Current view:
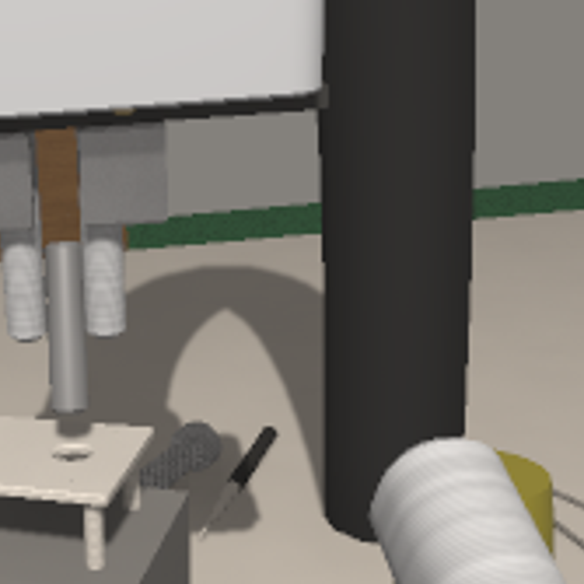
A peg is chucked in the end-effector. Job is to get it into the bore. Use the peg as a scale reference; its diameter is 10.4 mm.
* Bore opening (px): (72, 452)
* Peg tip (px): (69, 412)
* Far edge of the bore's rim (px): (72, 444)
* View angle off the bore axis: 67 deg
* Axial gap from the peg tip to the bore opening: 11 mm
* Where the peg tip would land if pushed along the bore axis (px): (71, 449)
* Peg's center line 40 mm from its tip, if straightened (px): (62, 271)
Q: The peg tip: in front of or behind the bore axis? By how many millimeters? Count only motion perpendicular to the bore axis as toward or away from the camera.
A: Unclear from this view: probably between 0 mm and 11 mm behind. I'd look again from closer, or from another side.
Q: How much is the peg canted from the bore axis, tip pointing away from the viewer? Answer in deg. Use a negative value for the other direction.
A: -14
